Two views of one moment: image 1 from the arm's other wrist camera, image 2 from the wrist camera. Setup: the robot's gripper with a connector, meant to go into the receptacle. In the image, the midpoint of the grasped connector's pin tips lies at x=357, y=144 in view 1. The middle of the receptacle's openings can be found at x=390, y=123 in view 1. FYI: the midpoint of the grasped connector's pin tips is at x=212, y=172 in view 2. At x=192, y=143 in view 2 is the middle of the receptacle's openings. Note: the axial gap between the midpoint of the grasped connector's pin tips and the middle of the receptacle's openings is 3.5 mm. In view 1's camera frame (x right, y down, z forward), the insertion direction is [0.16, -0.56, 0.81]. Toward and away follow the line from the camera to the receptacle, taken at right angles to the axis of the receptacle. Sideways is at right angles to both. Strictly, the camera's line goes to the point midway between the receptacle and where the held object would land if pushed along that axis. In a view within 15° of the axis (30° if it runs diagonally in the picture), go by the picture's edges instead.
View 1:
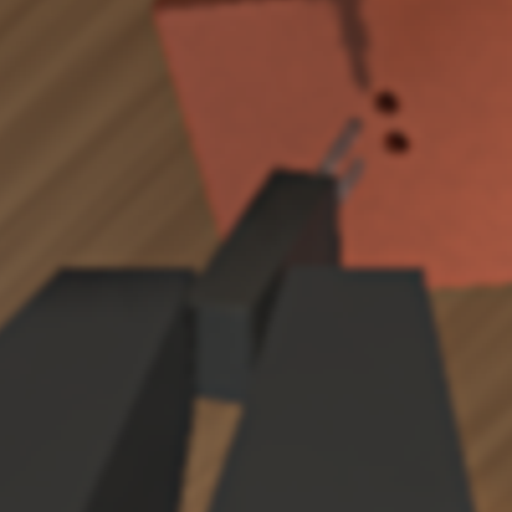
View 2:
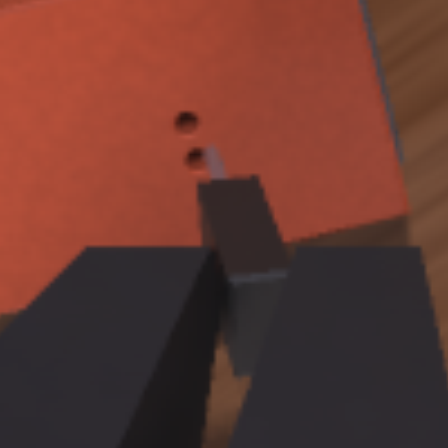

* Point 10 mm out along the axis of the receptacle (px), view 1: x=349, y=215
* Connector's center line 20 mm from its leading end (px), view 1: x=225, y=349
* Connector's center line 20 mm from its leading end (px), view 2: x=262, y=320
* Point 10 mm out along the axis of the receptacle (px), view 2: x=197, y=213
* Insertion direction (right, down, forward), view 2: [-0.16, -0.48, 0.86]
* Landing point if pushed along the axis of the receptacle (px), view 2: x=210, y=149
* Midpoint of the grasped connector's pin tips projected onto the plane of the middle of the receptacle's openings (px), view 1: x=371, y=114
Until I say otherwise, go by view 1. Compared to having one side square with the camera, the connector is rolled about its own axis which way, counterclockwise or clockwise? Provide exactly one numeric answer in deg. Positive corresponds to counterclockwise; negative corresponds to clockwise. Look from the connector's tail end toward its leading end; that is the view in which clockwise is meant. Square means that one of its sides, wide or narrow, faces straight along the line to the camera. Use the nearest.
31
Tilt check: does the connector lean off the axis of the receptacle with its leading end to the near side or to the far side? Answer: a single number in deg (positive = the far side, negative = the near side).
-3
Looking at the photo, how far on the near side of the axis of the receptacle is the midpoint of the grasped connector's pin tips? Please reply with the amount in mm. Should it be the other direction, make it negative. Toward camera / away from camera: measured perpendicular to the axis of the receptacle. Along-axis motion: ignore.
0.0
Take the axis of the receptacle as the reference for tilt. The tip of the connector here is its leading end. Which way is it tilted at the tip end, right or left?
right
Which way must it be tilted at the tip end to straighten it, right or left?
left
